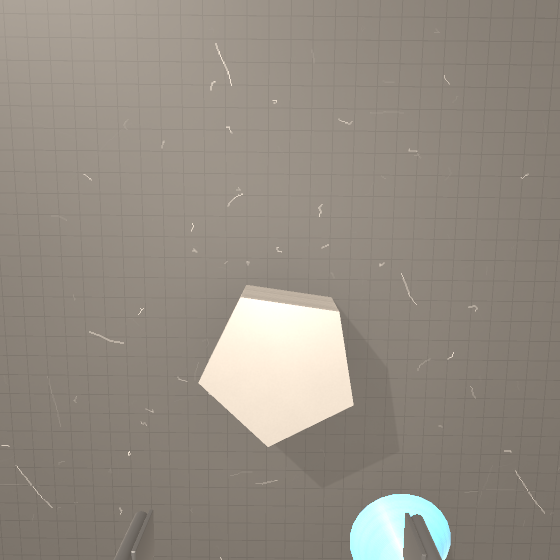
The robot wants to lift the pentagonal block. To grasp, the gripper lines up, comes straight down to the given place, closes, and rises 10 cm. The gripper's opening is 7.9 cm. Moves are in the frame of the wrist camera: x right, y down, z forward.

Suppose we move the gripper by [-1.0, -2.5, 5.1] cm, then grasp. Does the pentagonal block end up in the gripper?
No.

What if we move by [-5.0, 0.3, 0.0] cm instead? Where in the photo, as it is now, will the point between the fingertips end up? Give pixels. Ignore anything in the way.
[121, 543]

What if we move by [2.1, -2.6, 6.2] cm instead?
[325, 402]
